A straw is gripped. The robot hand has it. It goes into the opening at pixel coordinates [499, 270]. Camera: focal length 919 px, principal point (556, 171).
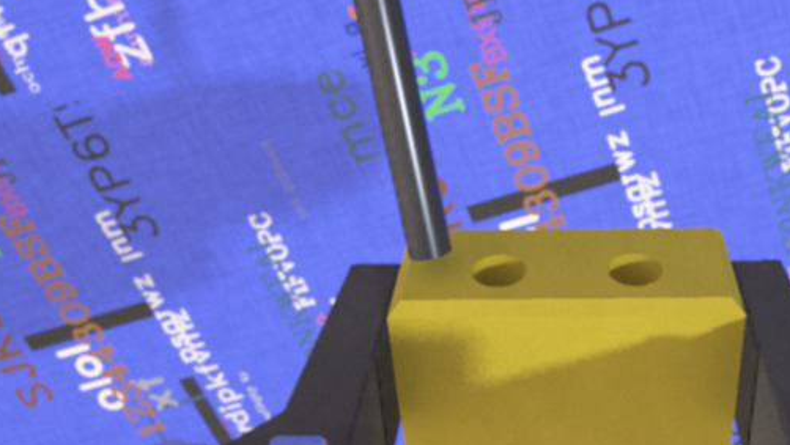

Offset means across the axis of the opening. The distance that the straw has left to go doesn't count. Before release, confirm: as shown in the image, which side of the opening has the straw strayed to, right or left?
Left

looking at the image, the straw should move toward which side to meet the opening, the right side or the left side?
the right side

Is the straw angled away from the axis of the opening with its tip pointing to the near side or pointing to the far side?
near side

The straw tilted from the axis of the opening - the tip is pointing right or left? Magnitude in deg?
right, 7°

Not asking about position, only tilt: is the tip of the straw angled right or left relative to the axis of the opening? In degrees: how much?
right, 7°
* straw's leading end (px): (430, 253)
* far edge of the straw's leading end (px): (431, 246)
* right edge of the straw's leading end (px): (452, 248)
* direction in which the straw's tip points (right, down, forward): [0.17, 0.96, 0.23]
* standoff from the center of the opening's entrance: 3.5 mm
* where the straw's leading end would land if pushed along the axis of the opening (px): (432, 271)
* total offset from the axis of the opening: 10.3 mm
